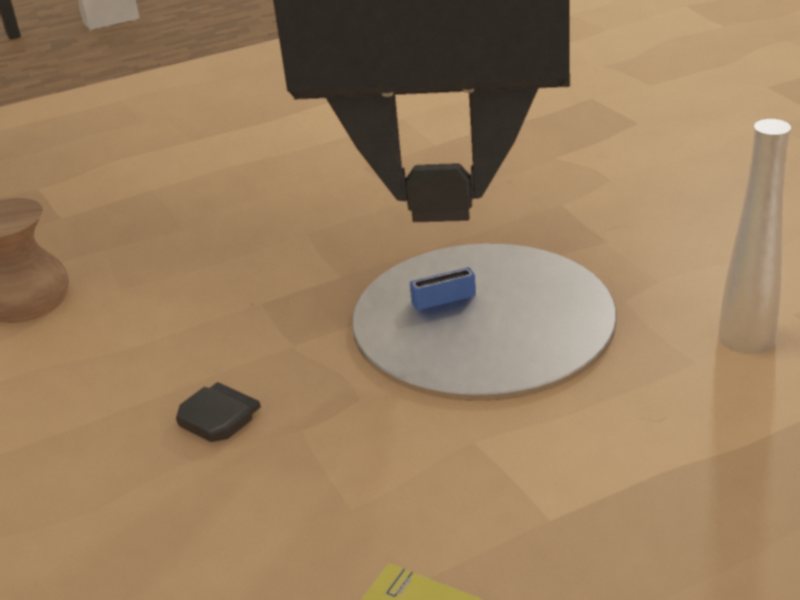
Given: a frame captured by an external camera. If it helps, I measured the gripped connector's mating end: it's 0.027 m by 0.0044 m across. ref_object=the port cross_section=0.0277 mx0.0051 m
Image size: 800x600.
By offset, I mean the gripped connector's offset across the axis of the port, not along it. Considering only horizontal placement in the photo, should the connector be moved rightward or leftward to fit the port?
It should be moved leftward.
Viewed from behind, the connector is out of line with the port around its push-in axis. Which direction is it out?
Clockwise
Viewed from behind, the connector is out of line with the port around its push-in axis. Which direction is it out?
Clockwise
